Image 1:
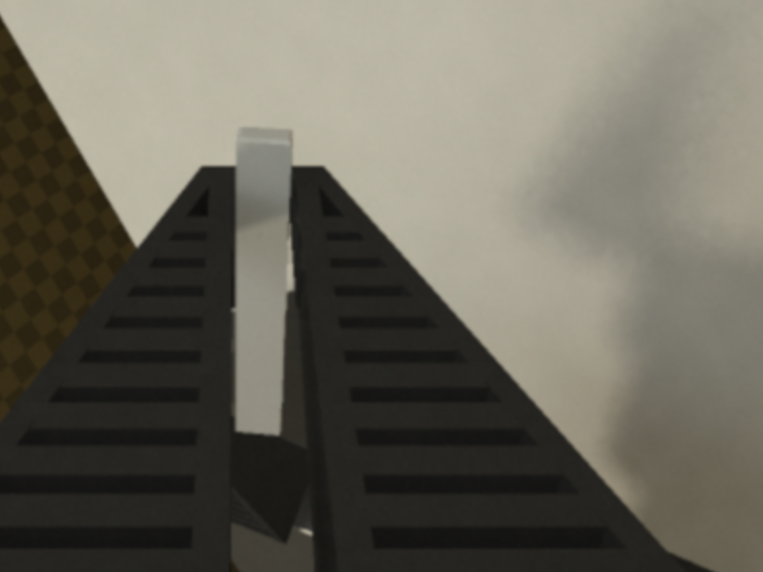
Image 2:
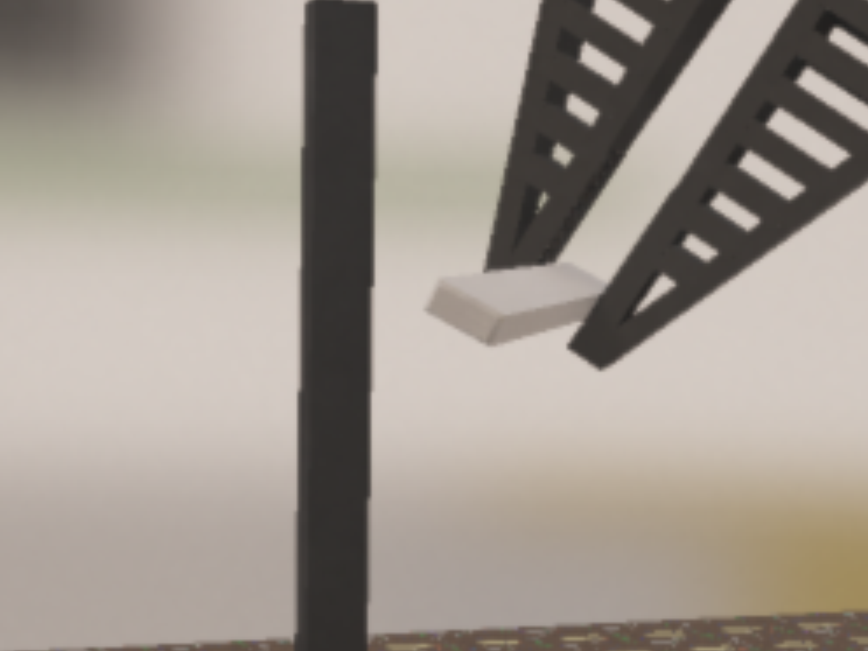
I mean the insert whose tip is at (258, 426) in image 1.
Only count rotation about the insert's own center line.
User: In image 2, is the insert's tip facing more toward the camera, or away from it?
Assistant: toward

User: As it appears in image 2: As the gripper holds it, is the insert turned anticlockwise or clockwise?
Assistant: anticlockwise
